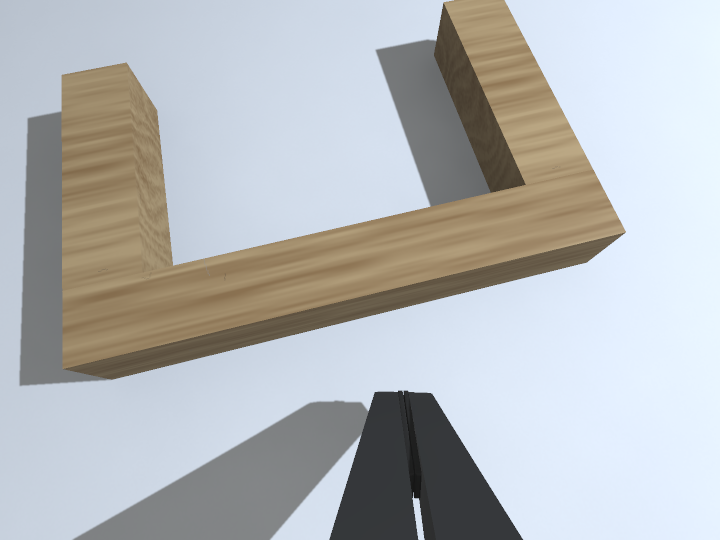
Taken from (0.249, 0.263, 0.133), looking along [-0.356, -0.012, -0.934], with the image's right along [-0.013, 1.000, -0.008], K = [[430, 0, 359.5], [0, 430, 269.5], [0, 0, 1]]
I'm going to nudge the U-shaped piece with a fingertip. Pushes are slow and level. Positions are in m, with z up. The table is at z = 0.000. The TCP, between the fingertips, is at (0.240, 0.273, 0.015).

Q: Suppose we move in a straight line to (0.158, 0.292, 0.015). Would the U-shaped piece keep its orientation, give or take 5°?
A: No

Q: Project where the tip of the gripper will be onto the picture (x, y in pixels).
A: (454, 140)

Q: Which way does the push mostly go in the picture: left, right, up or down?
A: up

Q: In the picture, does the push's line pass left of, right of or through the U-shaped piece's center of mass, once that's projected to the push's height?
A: Right of it
